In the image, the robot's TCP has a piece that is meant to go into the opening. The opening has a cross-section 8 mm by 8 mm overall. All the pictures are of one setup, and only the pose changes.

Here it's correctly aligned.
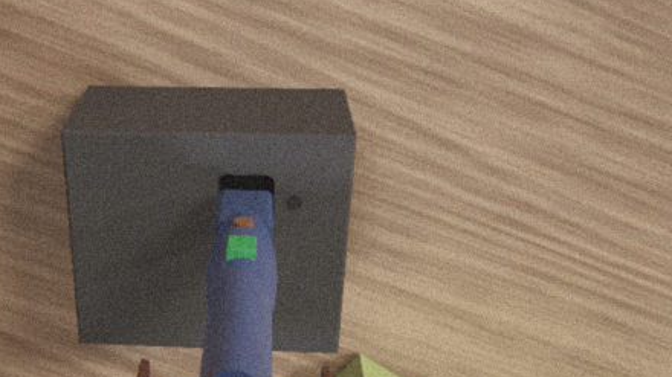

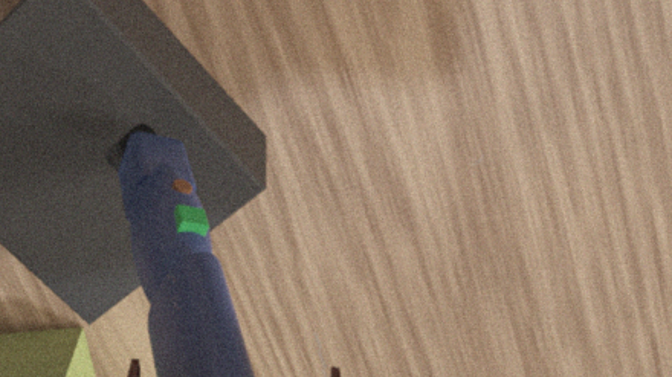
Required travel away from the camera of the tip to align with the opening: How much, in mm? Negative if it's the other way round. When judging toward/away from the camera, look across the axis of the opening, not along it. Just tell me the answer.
3
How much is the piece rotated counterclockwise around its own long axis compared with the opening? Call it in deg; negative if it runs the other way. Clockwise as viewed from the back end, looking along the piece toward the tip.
29
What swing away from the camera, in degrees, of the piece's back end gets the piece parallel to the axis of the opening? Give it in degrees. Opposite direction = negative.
-7

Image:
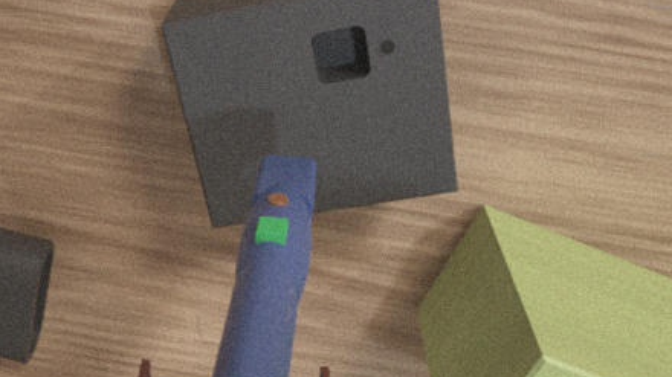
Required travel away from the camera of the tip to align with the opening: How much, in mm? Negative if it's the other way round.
-9
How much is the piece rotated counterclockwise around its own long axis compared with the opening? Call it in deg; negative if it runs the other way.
-13
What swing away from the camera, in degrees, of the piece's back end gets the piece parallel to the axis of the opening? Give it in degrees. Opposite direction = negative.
-5

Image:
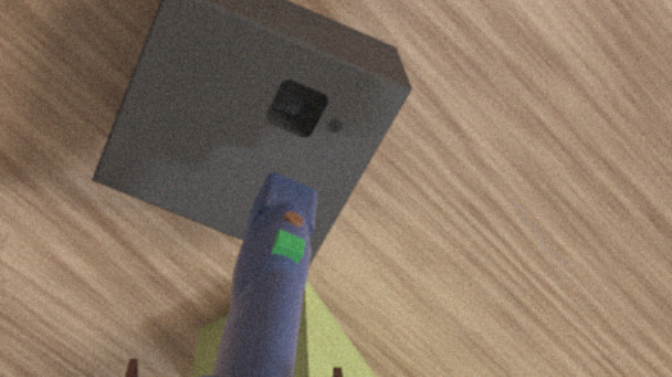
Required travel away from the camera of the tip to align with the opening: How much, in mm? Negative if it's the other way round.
-4
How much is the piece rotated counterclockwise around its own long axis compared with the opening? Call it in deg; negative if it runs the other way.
1
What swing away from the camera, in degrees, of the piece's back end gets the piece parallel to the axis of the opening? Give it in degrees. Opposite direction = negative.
1

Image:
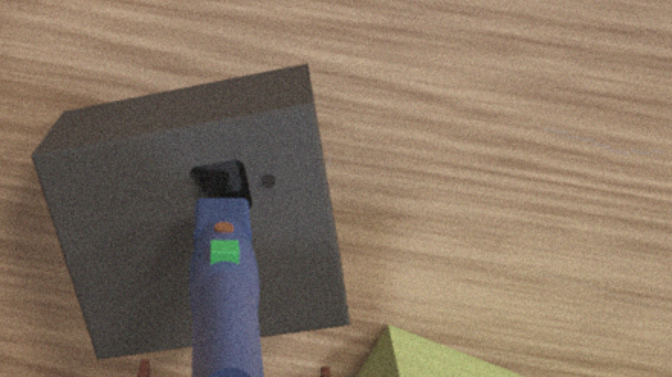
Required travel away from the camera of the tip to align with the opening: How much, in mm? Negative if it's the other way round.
-2
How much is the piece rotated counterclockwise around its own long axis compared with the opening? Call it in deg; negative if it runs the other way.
-12
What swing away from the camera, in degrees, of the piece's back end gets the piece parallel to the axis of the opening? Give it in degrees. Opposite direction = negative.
1

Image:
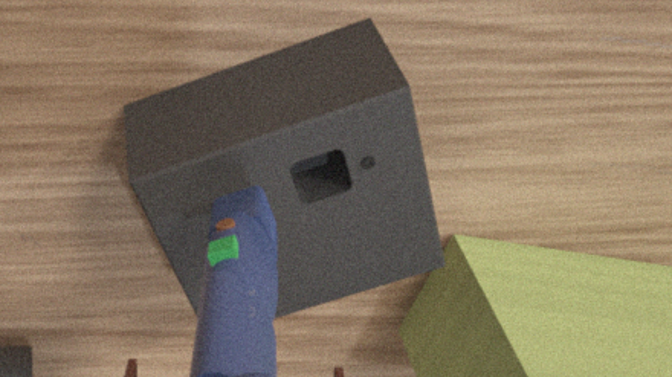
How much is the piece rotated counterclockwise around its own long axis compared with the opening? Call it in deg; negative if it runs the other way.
2
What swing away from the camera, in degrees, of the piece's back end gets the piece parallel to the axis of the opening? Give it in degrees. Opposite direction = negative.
15
